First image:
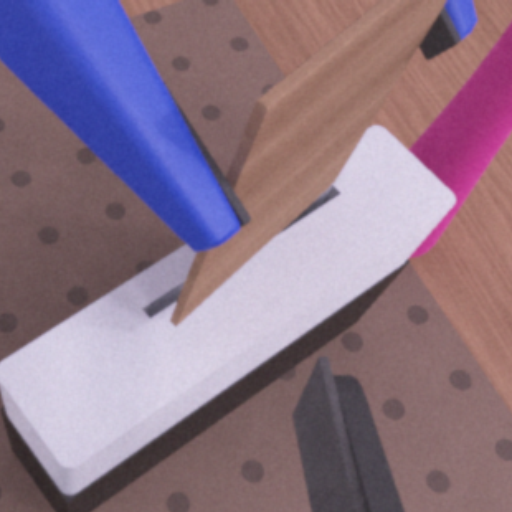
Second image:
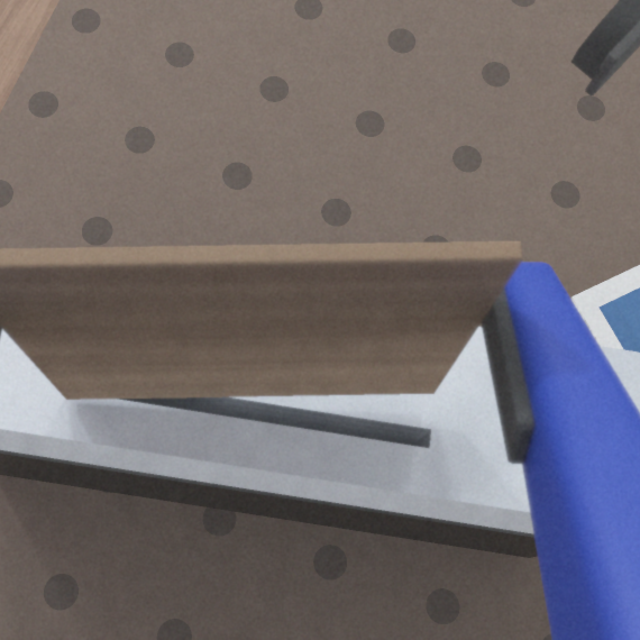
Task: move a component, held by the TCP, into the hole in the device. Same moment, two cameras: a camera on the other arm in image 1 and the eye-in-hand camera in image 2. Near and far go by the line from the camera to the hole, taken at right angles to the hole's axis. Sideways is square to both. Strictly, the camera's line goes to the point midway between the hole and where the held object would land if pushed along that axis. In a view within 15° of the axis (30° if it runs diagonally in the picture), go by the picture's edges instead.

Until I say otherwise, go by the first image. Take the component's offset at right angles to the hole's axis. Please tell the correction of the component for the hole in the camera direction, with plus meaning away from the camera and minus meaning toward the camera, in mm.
+1 mm

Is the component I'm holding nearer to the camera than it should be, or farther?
It's nearer than it should be.

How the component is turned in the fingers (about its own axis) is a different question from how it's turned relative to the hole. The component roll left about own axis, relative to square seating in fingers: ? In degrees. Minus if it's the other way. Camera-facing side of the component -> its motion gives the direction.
-1

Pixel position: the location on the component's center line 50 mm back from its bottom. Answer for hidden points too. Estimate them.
(344, 83)

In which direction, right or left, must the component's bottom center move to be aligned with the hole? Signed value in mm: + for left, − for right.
2

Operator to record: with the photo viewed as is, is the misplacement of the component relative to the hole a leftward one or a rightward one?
Rightward

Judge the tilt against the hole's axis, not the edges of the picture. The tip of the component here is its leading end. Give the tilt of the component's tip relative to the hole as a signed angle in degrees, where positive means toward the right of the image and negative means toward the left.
-2°

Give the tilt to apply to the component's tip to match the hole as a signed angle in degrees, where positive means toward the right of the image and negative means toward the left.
+2°

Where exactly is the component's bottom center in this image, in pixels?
(256, 248)

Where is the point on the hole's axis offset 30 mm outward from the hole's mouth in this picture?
(280, 169)

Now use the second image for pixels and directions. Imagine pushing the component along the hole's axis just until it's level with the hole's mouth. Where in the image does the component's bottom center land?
(249, 394)

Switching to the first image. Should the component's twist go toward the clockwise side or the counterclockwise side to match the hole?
clockwise

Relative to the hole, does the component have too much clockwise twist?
No.

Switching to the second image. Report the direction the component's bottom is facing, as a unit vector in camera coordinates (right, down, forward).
[0.00, 0.35, 0.94]

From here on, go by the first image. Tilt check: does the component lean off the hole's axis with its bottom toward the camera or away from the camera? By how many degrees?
toward, 3°

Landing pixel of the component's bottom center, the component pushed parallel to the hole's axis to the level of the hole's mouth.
(252, 255)

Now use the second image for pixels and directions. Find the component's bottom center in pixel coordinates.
(250, 390)

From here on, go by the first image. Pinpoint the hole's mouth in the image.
(245, 249)

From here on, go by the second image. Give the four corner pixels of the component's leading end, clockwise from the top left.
(70, 387), (430, 381), (431, 394), (69, 399)

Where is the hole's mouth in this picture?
(248, 410)

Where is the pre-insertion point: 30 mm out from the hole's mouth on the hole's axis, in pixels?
(256, 369)

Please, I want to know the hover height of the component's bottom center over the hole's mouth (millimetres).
3 mm

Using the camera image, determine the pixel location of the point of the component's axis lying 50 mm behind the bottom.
(240, 298)

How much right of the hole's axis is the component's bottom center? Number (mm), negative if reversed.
0
